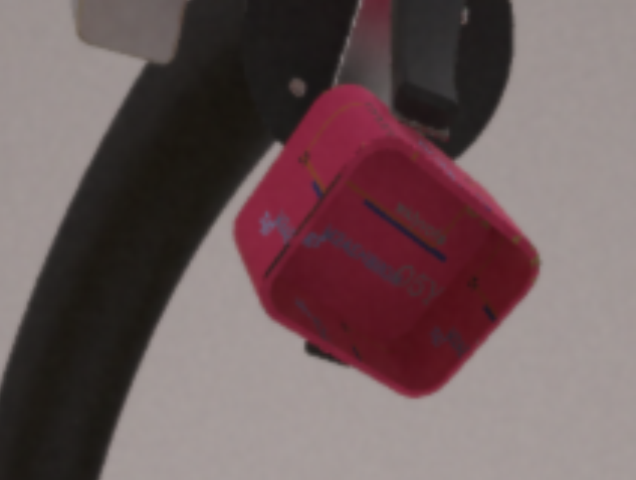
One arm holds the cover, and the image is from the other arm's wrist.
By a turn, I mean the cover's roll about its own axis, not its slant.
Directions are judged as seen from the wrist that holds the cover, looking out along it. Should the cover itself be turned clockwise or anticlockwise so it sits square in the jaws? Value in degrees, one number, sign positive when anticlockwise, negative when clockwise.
-21
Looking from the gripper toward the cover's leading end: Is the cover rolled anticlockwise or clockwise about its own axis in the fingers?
anticlockwise
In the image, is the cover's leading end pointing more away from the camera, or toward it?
toward
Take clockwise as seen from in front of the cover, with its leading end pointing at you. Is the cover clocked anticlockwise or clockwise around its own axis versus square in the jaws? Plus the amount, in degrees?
clockwise, 21 degrees
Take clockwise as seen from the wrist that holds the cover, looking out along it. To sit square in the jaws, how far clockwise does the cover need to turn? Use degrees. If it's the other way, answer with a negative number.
21
